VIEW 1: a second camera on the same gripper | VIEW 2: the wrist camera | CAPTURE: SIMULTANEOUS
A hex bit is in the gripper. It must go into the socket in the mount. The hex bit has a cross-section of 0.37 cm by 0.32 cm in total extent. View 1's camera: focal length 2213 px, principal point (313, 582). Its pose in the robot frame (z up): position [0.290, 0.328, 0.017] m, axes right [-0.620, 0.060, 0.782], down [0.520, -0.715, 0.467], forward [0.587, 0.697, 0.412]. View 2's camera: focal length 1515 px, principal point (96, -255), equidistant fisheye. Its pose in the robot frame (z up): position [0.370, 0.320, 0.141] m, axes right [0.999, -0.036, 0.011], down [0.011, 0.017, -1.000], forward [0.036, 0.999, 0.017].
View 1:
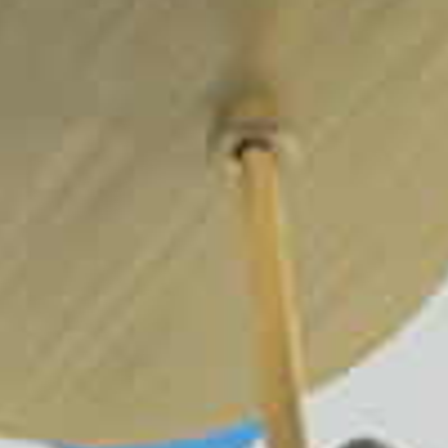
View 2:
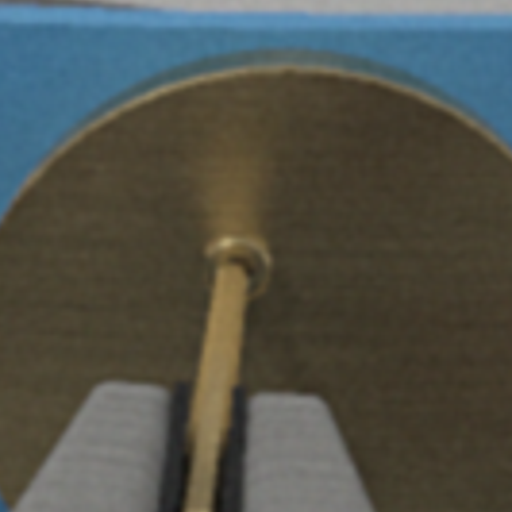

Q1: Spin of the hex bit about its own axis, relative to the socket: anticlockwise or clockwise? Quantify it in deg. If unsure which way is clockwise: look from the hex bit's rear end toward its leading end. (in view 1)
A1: Unclear from this view: probably between 13° clockwise and 18° anticlockwise. I'd look again from closer, or from another side.
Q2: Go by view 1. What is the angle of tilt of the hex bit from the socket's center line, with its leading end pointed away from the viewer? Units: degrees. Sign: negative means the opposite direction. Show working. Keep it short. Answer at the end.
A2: If it were straight, the hex bit would be seen about 29° from end-on
It's seen about 30° from end-on
Its rear end leans 30 - 29 = 1° away from the viewer, so its leading end points toward the viewer
So: -1
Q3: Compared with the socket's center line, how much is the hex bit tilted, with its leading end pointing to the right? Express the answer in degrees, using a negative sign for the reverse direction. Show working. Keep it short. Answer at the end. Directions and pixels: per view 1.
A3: Leading end at (255, 163)
30 mm back along its center line: (276, 344)
If it were straight, that would be at (258, 340)
The difference has a component of 17.9 px to the right
At about 12.12 px/mm, that's 17.9 / 12.12 = 1.5 mm
Its rear end leans asin(1.5 / 30) = 3° that way, so its leading end points to the left
So: -3
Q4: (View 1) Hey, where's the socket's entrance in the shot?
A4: (252, 160)
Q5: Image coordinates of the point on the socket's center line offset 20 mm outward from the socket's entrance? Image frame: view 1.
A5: (254, 273)
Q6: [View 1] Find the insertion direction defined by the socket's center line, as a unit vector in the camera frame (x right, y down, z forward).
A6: [-0.03, -0.63, 0.77]
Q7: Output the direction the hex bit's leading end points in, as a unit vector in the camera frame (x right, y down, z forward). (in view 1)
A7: [-0.08, -0.64, 0.76]
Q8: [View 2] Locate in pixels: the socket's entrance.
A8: (237, 270)
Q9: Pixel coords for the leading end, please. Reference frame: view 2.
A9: (231, 276)
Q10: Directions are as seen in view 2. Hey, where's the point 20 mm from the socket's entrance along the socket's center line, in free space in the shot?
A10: (234, 327)
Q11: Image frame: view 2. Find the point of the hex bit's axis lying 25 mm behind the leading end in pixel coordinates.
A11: (223, 340)
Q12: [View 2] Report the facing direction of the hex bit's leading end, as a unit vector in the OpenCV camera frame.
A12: [0.12, 0.07, 0.99]
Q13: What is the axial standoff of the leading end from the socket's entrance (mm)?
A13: 1.6
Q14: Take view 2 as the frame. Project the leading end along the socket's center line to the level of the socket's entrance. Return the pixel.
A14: (232, 272)
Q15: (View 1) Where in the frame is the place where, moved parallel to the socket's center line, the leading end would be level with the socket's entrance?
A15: (255, 154)
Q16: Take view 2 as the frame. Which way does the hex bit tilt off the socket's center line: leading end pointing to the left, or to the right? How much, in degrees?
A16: 1° right
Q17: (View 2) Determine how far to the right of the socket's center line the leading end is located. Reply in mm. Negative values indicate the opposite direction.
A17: -0.6
